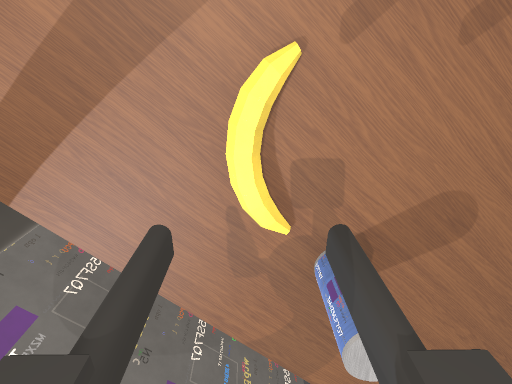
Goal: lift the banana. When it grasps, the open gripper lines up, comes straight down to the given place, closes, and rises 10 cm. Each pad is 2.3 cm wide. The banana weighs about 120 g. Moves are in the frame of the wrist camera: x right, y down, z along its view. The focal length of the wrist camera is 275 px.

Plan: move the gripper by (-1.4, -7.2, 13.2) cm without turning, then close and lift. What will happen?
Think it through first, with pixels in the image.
Open fingertips: (198, 146) and (279, 147)
Their height above the table: 0.9 cm
Way in: clear.
The fingers overlap it by 2.0 cm from their tips.
Width at the pads: 3.5 cm
Once gripped, the pads press on it about 5° from head-on.
Weight: about 120 g
Center of mass: (255, 153), 1.2 cm horizontally from the middle of where it's gripped
The pads can hold that.
Answer: It's held firmly, and lifts cleanly.

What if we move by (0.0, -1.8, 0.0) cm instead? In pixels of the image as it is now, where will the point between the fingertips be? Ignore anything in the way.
(250, 207)

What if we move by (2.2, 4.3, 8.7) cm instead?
(278, 274)

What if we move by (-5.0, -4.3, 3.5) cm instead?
(174, 167)

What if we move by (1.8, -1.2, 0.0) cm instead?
(284, 219)
